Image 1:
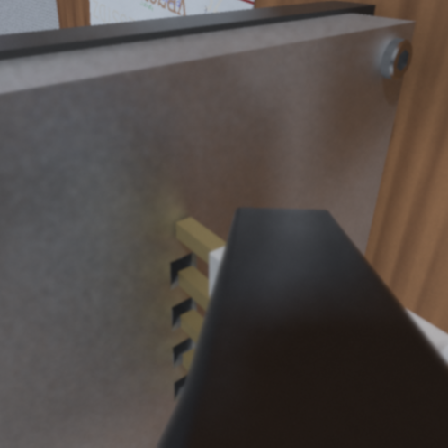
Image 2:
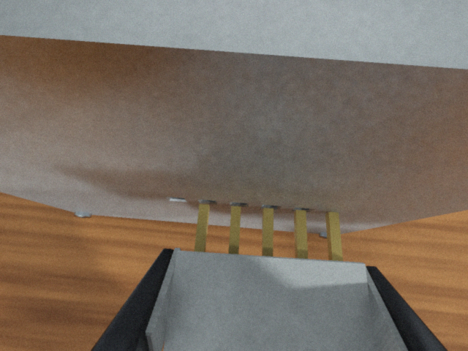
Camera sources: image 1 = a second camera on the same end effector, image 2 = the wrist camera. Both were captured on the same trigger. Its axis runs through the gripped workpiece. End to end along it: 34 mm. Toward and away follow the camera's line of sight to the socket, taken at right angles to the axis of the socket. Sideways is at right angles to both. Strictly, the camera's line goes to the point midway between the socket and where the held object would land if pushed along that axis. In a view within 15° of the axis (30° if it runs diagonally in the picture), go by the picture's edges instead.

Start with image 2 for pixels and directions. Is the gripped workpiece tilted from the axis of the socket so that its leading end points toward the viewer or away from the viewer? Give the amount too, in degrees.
4° away

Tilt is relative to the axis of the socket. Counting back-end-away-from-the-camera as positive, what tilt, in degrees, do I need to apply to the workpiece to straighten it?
4 degrees

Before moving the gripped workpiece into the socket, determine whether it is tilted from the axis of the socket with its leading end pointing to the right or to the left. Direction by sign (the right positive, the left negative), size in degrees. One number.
-1

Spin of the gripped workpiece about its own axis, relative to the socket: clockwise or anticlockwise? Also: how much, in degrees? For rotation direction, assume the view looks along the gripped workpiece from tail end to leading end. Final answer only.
1° anticlockwise

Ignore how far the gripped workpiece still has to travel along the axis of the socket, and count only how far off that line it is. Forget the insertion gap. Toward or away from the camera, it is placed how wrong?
Too far away from the camera

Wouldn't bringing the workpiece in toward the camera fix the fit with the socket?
Yes

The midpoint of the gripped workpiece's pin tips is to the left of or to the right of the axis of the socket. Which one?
right
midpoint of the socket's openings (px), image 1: (184, 351)
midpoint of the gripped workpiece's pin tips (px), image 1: (187, 318)
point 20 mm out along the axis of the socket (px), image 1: (279, 442)
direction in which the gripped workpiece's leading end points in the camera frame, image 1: [-0.58, -0.39, 0.72]
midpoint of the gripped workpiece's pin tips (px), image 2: (267, 209)
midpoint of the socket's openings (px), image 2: (239, 204)
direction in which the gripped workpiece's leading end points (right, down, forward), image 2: [0.06, -0.93, 0.36]
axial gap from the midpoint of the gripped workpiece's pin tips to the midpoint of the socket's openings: 0.6 mm
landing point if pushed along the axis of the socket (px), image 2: (267, 207)
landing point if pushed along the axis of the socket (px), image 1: (184, 316)

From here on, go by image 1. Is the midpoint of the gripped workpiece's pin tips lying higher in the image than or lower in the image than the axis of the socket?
higher

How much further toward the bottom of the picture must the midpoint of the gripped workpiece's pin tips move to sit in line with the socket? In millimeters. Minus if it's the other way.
3.9

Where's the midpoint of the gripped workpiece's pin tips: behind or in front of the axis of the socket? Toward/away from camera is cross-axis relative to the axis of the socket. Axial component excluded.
in front

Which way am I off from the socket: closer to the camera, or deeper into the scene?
Closer to the camera.
